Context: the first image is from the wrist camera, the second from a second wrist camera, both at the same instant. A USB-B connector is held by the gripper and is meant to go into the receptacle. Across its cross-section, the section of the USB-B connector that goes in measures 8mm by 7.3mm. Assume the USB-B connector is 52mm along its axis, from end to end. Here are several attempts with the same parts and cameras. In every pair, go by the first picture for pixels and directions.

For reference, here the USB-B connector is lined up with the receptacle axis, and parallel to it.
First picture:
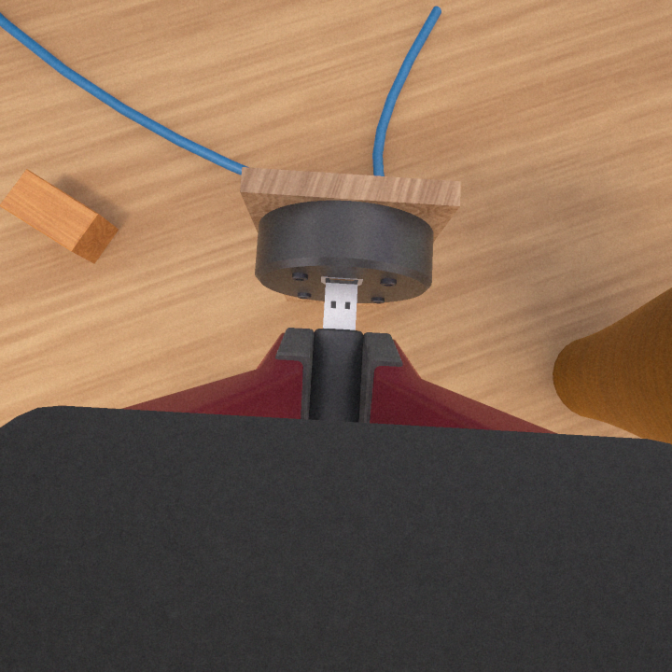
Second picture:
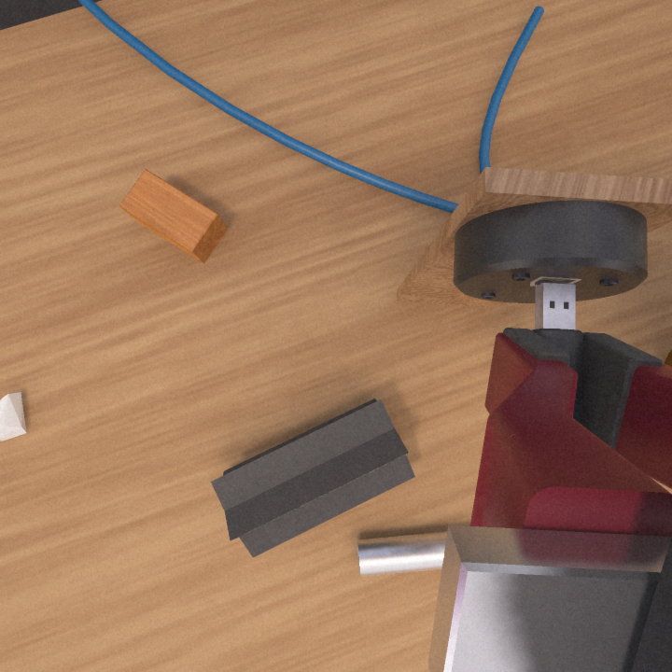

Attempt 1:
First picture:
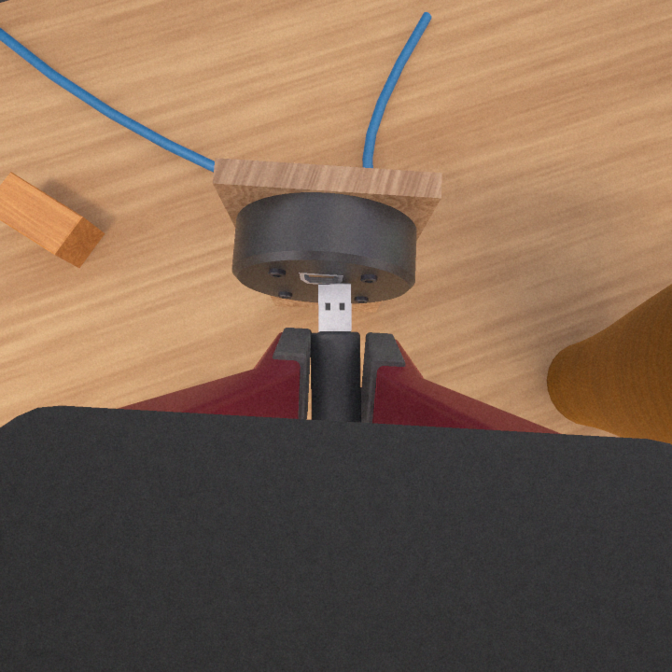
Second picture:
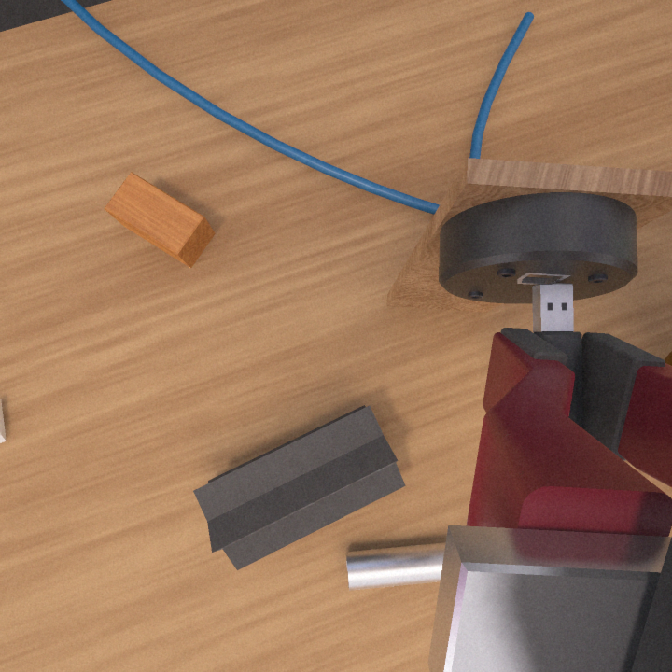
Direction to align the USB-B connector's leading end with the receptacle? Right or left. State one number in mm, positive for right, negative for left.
-3.3

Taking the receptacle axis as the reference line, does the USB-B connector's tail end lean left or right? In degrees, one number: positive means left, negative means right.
-4.4
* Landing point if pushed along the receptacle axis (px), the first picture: (334, 282)

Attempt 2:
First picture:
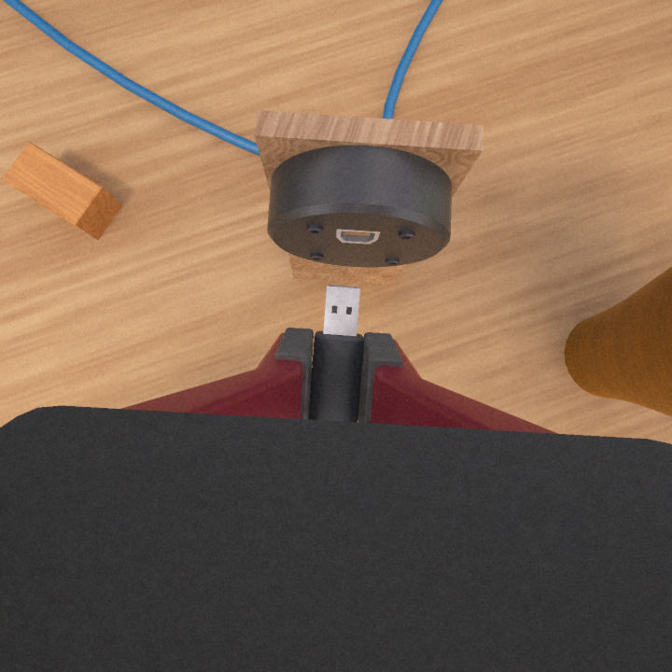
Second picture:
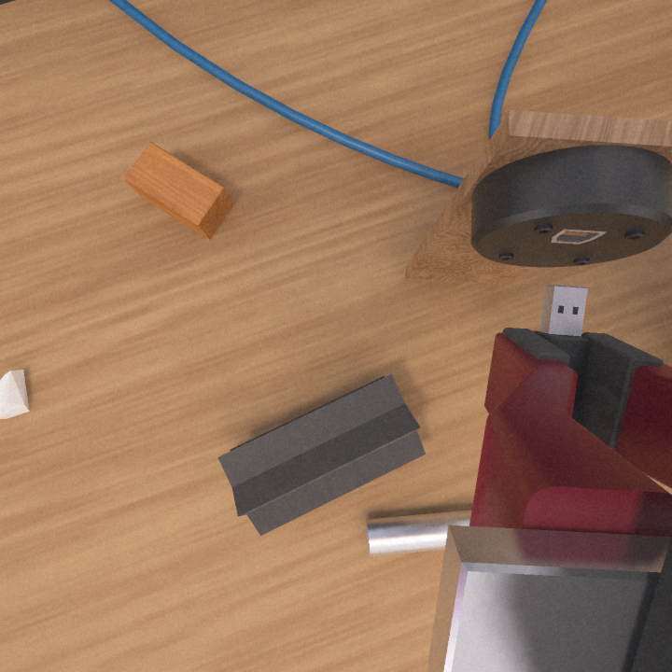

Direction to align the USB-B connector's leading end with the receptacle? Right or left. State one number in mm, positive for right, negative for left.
+2.8

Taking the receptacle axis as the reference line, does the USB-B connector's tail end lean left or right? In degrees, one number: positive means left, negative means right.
+1.4
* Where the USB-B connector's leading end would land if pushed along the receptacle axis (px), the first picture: (346, 236)

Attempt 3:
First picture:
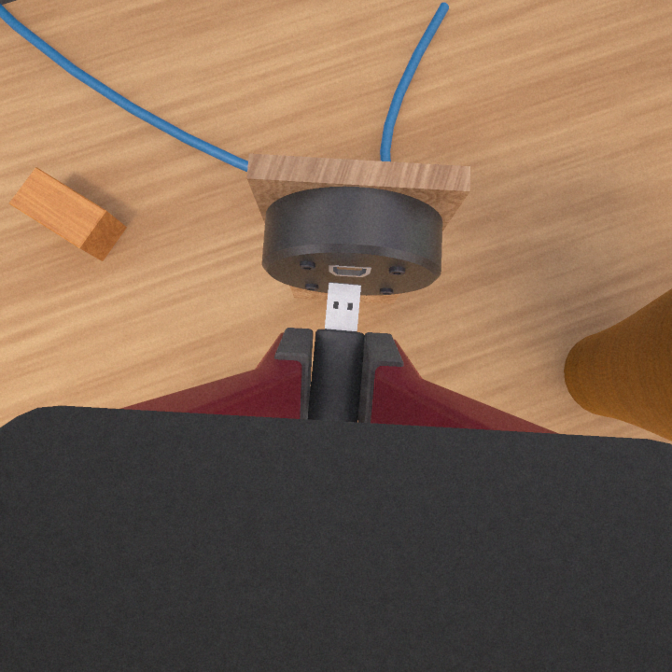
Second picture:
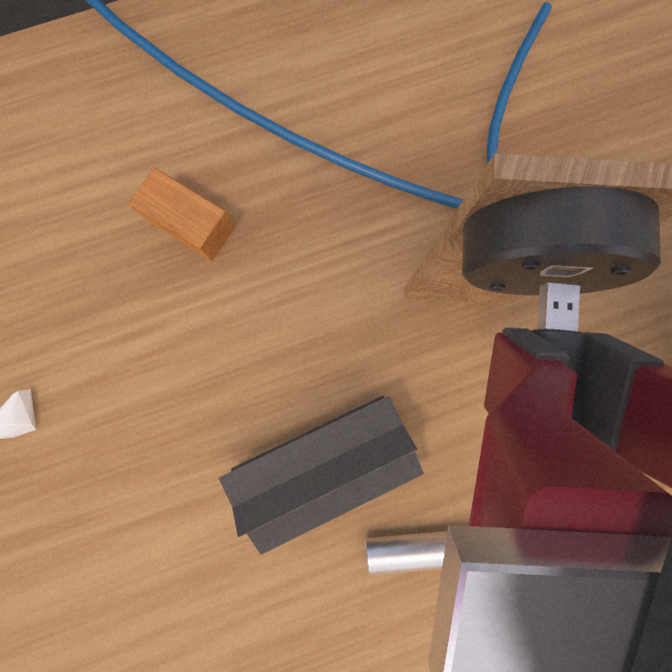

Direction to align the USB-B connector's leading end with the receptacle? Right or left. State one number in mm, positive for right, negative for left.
+1.1

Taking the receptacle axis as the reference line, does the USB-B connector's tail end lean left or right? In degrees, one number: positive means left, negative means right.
+1.9
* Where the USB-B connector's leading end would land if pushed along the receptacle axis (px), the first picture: (345, 272)
